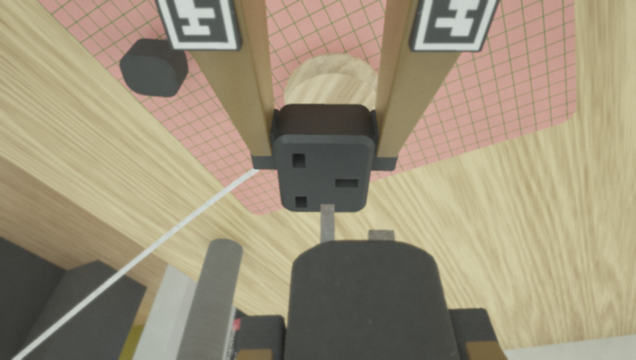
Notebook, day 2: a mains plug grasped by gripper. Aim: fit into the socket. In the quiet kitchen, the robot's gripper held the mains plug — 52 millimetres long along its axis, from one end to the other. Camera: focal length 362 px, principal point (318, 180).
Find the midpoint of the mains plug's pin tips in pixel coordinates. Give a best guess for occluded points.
(356, 232)
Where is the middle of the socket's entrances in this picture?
(326, 183)
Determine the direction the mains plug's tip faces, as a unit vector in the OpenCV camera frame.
[0.02, -0.72, 0.69]
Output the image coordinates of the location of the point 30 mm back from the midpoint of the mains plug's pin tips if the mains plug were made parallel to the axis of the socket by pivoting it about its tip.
(363, 326)
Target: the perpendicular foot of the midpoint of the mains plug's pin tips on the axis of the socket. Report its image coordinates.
(325, 233)
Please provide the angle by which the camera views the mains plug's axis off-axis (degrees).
55 deg
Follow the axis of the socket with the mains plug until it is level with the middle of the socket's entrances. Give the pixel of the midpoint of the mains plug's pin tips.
(353, 181)
